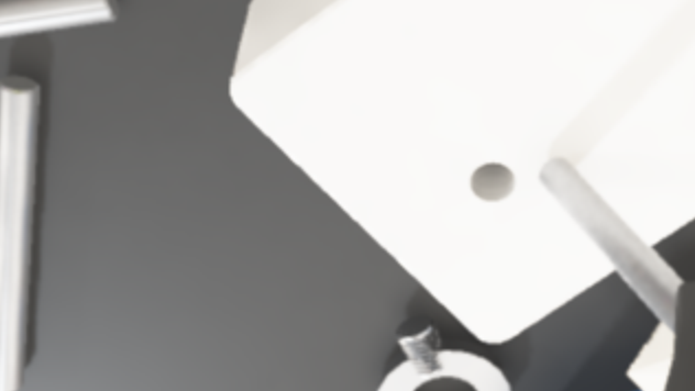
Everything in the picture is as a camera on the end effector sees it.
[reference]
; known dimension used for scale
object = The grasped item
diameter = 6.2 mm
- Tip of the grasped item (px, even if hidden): (553, 171)
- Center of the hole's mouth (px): (492, 182)
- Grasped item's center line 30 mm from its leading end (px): (642, 268)
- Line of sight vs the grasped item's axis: 41°
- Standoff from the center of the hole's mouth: 1.1 mm
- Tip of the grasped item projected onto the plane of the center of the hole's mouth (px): (553, 168)
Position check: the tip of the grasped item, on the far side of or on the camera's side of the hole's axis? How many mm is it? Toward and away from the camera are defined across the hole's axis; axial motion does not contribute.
Camera's side, 0.7 mm
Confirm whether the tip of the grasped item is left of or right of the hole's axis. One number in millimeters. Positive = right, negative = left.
+10.2
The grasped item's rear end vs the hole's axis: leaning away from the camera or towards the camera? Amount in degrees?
Away, 6°
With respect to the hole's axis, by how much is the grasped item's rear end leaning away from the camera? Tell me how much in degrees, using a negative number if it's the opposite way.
+6
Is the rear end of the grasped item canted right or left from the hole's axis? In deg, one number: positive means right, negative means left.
+19
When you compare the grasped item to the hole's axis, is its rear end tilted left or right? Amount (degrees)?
Right, 19°
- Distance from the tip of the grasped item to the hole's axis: 10.2 mm
